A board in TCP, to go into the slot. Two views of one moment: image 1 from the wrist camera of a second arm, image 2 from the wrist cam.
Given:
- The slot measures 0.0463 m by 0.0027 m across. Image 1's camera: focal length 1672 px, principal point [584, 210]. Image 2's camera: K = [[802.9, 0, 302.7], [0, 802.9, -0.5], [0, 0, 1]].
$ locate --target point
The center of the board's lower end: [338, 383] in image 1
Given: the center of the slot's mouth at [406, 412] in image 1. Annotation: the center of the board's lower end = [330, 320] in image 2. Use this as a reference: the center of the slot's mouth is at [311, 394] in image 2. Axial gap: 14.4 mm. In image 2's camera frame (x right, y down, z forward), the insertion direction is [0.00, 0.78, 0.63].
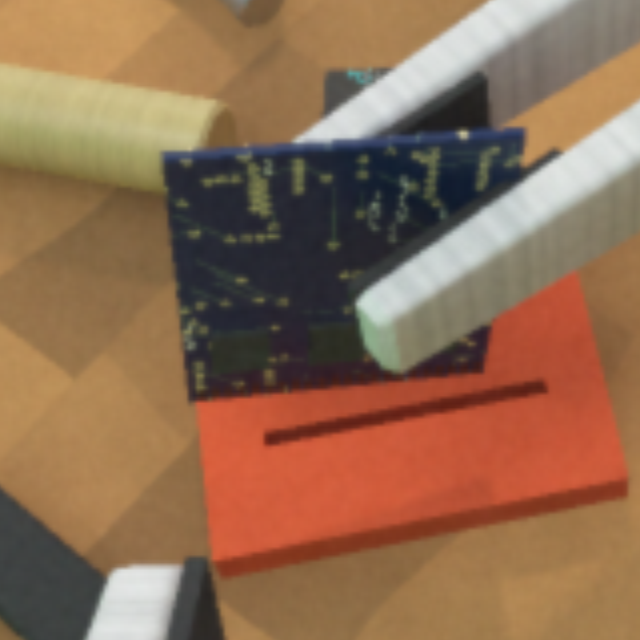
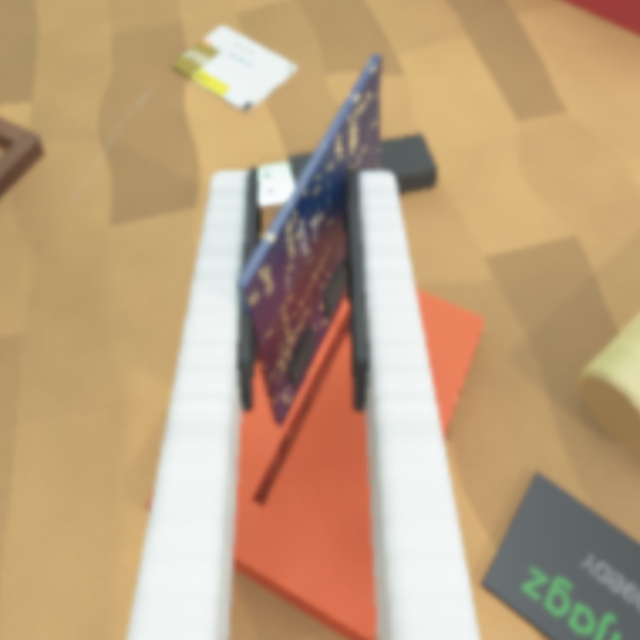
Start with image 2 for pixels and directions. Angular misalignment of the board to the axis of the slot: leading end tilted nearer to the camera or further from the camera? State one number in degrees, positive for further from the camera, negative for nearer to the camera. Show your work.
If it were straight, the board would be seen about 29° from end-on
It's seen about 22° from end-on
Its top leans 29 - 22 = 7° nearer to the camera, so its leading end points further from the camera
=> 7
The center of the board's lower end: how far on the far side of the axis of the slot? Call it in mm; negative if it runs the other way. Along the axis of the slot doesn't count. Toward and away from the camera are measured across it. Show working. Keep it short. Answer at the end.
Image 2: leading end at [330, 320], slot at [311, 394]
Image 1: leading end at [338, 383], slot at [406, 412]
Let g be the gap along the axis, d the offset away from image 2's camera, and s the offset to the right in image 2
s ≈ 3.7 mm
In image 2 it looks 13.8 mm out along the axis: 0.42 g + 0.91 d - 0.02 s = 13.8
In image 1 it looks 6.5 mm out along the axis: 0.45 g - 0.35 d + 0.82 s = 6.5
Solving: g = 14.4 mm, d = 8.6 mm
=> 8.6
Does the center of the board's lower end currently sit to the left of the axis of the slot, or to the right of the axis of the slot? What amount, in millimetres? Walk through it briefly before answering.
Leading end at [330, 320], slot at [311, 394]
Gap along the axis ≈ 14.4 mm
Pushed straight in, it lands at [329, 355]
Its miss has a component of 17.3 px to the right
Scale that way ≈ 4.65 px/mm
Offset = 17.3 / 4.65 = 3.7 mm
=> 3.7 mm right
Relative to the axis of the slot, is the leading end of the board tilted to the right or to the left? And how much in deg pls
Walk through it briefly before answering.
Leading end at [330, 320]
50 mm back along its center line: [319, 198]
If it were straight, that would be at [337, 165]
The difference has a component of 16.6 px to the left
At about 6.03 px/mm, that's 16.6 / 6.03 = 2.8 mm
Its top leans asin(2.8 / 50) = 3° that way, so its leading end points to the right
=> 3° right
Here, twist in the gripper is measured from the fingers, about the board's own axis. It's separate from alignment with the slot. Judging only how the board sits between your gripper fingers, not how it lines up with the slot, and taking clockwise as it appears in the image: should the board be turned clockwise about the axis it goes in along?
No
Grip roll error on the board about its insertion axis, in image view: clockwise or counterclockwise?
clockwise
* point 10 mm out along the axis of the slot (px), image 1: [401, 384]
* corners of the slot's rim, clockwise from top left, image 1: [263, 432], [544, 378], [547, 392], [265, 447]
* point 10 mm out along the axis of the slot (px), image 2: [311, 371]
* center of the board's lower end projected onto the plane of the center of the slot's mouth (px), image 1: [349, 424]
